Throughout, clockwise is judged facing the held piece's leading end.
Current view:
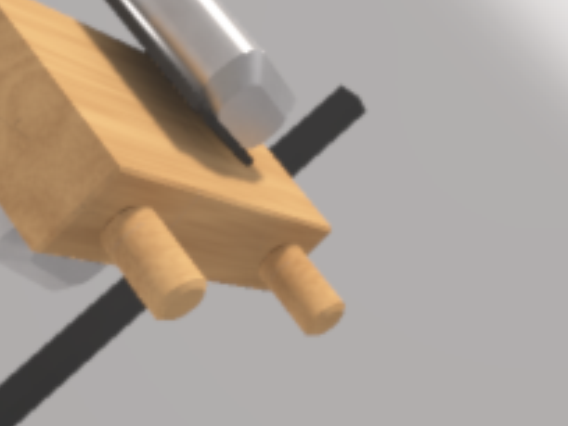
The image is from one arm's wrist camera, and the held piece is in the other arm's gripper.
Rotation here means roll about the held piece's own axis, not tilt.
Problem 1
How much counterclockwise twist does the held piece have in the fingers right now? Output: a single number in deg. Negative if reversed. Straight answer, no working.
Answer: 14.0
